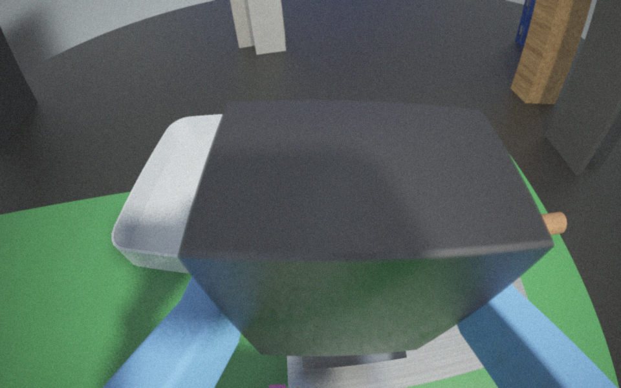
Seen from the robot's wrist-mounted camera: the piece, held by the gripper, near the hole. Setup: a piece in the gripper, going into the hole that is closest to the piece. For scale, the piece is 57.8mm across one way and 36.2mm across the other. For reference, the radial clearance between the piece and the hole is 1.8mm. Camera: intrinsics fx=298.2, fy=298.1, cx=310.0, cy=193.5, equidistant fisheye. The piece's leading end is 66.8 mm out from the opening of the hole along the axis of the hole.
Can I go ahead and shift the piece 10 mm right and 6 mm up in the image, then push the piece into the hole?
Not yet. Swing the piece's rear end 3° left, pivoting on its lower end. Roll it 3° counterclockwise, as seen from its rear end. Then make that move, and guide it straight in.
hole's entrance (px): (352, 333)
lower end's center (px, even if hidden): (338, 310)
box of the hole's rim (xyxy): [299, 297, 407, 369]
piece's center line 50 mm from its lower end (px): (356, 248)
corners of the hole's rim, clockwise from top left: (299, 307), (396, 297), (407, 357), (302, 369)
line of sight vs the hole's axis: 14°
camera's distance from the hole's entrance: 18.5 cm
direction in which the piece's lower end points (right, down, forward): [0.00, 0.64, 0.77]
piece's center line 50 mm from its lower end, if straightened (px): (343, 248)
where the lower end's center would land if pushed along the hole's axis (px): (335, 343)
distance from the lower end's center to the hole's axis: 11 mm
